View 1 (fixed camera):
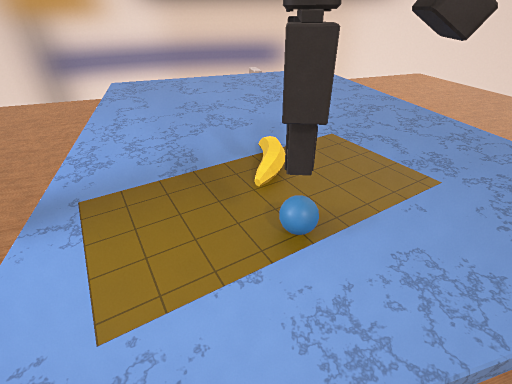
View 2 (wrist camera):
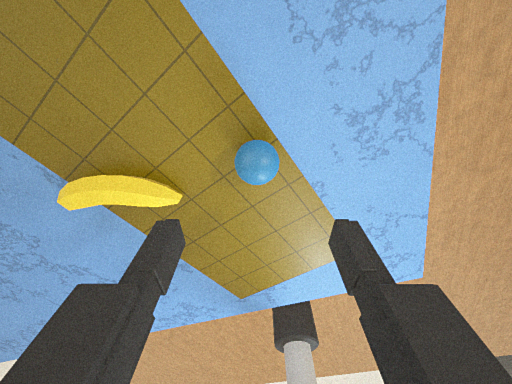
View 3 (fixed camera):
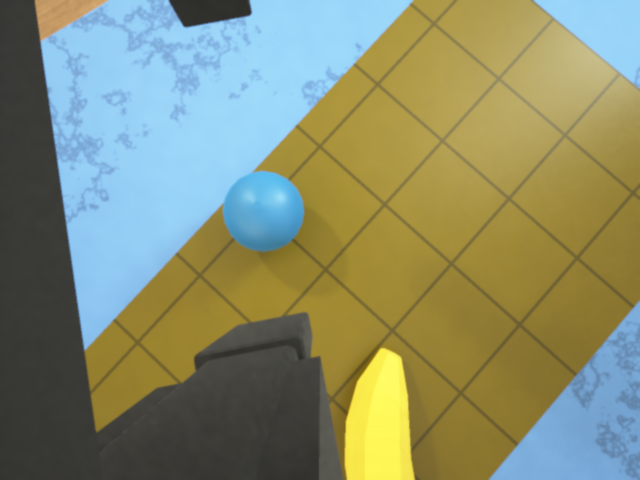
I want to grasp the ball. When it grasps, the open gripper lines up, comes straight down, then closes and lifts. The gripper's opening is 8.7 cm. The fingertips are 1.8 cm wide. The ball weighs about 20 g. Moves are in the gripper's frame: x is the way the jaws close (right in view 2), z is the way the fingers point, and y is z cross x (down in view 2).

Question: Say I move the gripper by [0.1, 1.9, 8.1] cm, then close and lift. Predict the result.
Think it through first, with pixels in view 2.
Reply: Open fingertips: [213, 186] and [302, 186]
Their height above the table: 1.8 cm
Way in: clear.
The fingers overlap it by 1.1 cm from their tips.
They only catch its edge, so the first finger pushes it aside.
Answer: A finger catches its edge, and pushes it aside.
